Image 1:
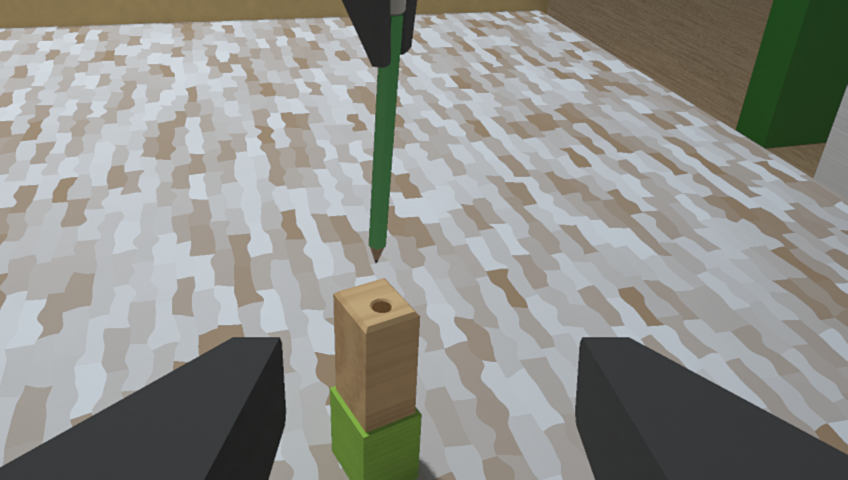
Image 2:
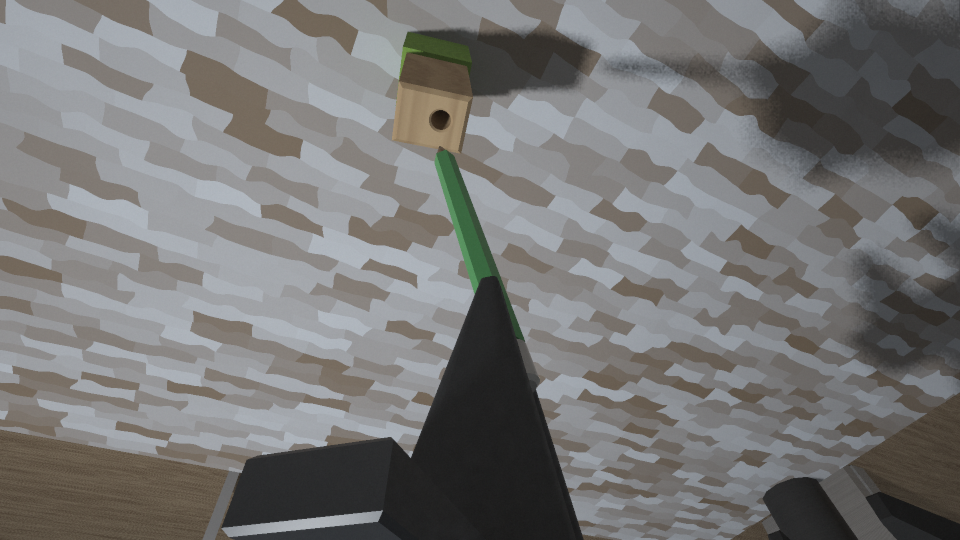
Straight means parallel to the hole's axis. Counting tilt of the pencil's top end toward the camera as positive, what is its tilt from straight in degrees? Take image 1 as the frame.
9°

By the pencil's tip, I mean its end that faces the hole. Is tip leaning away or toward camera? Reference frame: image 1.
away

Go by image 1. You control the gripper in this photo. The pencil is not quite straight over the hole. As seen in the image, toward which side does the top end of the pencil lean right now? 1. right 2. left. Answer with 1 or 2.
1

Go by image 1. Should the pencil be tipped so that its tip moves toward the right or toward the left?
Its tip should move toward the right.

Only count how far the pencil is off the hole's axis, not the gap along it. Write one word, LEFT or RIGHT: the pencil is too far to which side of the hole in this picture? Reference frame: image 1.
LEFT

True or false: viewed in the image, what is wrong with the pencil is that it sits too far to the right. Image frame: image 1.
False

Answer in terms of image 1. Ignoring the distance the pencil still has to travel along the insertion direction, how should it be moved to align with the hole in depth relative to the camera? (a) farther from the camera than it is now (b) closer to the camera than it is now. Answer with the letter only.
a

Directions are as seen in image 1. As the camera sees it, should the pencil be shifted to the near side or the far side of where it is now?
the far side
